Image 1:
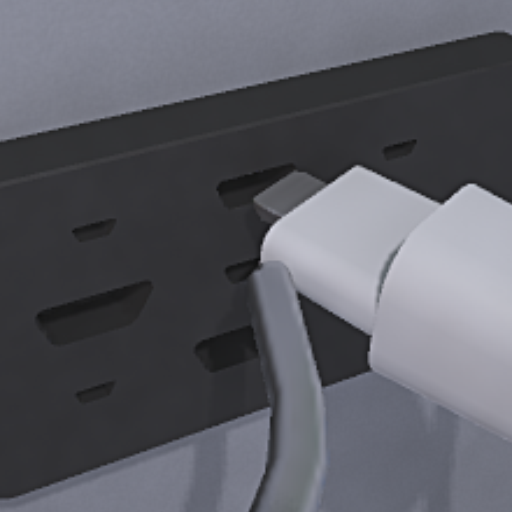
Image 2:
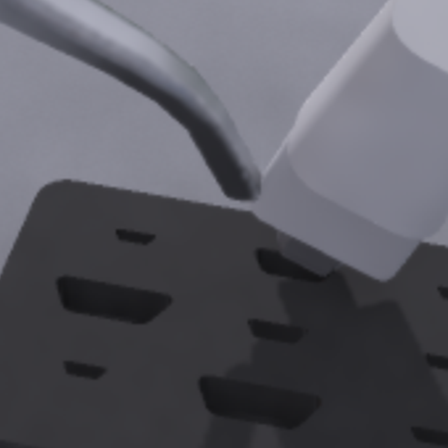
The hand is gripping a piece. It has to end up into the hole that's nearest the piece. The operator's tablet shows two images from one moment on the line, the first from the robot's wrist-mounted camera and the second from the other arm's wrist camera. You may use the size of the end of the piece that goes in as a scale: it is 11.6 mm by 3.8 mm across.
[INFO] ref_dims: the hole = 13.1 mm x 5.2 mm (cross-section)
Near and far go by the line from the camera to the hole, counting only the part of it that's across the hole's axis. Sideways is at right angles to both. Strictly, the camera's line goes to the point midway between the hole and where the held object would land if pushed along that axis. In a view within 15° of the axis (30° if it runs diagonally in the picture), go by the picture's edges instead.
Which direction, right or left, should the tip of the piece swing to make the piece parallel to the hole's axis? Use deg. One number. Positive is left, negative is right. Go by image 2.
-21.1

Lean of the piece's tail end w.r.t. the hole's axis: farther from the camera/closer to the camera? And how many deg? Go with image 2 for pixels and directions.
4.6° closer

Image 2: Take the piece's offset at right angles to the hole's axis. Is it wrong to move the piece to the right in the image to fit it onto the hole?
Yes

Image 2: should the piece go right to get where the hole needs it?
no
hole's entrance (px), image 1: (256, 188)
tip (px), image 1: (273, 193)
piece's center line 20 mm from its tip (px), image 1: (403, 263)
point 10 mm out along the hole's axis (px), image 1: (297, 228)
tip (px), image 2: (304, 258)
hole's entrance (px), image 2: (294, 265)
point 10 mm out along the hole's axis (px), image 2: (298, 218)
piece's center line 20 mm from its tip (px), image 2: (362, 178)
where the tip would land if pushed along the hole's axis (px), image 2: (303, 268)
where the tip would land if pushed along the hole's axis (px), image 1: (265, 186)

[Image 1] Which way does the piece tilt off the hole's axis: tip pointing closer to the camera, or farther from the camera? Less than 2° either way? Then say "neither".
closer

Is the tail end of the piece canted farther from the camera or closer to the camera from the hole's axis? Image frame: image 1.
farther
